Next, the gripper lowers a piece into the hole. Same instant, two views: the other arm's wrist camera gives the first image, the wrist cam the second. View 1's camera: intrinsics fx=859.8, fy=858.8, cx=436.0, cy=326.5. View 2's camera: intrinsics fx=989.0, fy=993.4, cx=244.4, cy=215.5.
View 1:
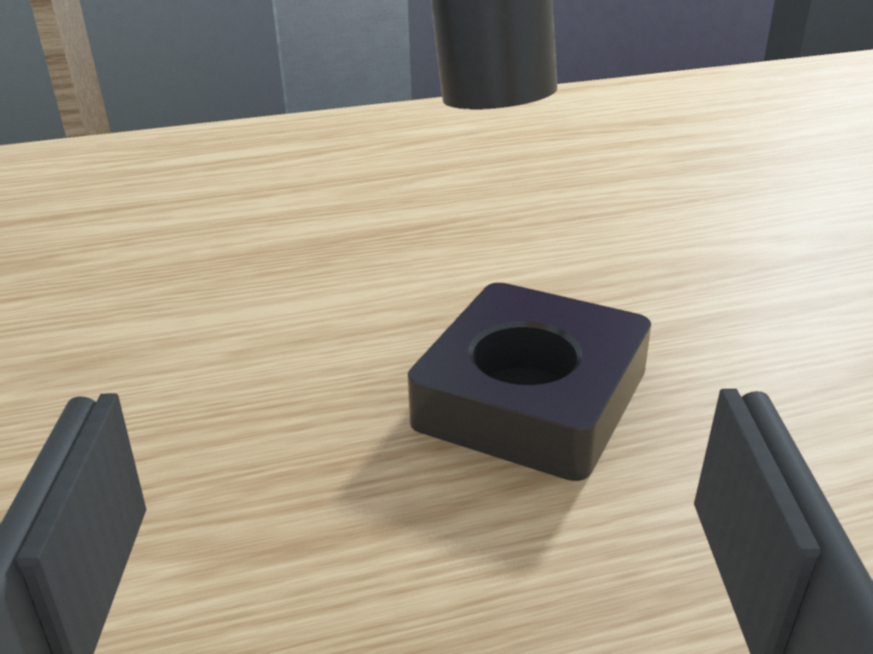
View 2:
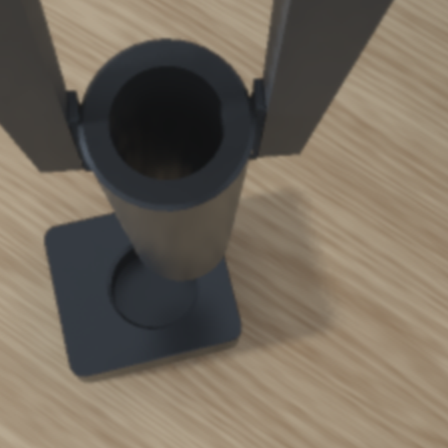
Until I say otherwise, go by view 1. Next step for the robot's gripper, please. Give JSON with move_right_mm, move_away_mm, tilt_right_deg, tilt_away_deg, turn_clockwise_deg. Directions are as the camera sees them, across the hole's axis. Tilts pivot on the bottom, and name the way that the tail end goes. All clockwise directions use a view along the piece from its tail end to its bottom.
{"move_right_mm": 7.4, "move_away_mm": 6.4, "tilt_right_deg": 6, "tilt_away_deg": -5, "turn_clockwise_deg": 0}
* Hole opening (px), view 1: [525, 351]
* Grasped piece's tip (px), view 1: [499, 94]
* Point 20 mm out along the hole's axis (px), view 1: [527, 282]
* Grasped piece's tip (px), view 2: [181, 231]
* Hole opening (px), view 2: [153, 283]
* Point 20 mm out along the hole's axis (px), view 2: [150, 268]
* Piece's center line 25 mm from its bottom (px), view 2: [179, 216]
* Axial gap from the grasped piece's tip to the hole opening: 67.7 mm
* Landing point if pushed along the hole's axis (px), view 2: [184, 290]
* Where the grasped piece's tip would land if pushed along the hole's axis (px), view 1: [495, 365]
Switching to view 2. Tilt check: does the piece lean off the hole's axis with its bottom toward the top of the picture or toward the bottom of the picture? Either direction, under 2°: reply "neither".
Up
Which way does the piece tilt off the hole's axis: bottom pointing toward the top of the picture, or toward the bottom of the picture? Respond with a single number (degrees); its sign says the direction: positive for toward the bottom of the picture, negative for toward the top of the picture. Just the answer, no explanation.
-8
